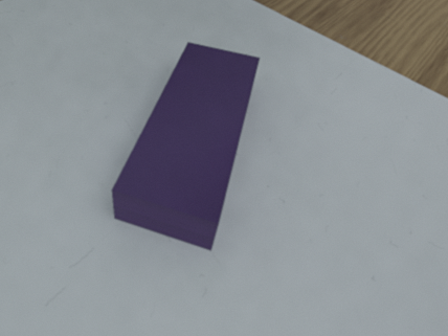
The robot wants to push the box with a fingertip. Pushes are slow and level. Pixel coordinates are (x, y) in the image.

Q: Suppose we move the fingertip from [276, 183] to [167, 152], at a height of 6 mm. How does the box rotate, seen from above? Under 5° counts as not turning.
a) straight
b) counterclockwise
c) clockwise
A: c
